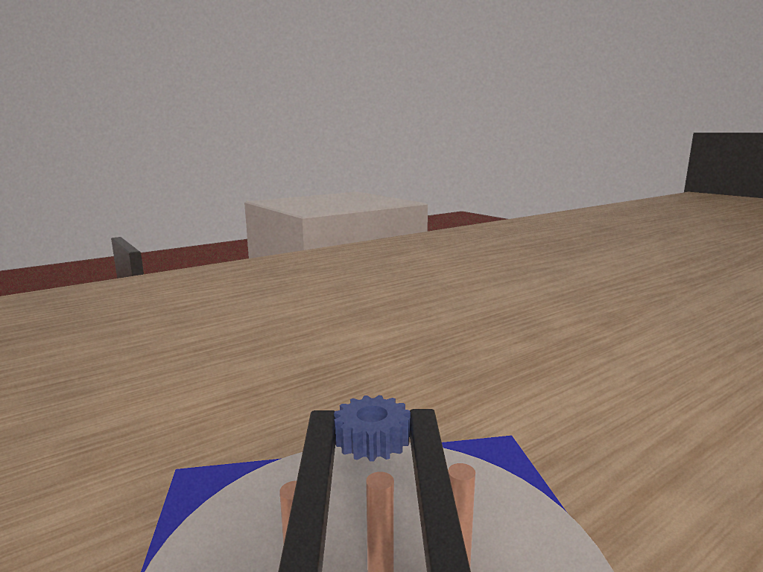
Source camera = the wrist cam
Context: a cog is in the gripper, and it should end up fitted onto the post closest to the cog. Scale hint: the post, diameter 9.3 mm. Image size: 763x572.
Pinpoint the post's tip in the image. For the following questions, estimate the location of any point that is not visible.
(380, 480)
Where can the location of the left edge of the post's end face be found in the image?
(366, 480)
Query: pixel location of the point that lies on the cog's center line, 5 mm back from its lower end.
(372, 425)
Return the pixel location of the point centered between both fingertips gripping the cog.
(372, 421)
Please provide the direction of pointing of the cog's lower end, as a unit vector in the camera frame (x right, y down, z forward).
[0.02, 0.96, 0.29]
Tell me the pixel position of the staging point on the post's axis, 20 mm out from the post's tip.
(379, 427)
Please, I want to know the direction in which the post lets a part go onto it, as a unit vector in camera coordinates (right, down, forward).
[0.00, 0.96, 0.29]
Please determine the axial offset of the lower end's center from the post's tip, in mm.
14.8
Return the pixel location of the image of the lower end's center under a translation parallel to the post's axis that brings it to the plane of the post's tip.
(373, 477)
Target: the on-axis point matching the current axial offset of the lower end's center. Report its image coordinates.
(379, 441)
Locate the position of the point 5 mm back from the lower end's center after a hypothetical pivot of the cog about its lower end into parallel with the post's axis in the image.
(372, 425)
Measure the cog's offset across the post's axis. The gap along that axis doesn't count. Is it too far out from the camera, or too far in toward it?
Too far out from the camera, 1.8 mm.
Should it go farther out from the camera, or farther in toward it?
Farther in toward the camera, 1.8 mm.
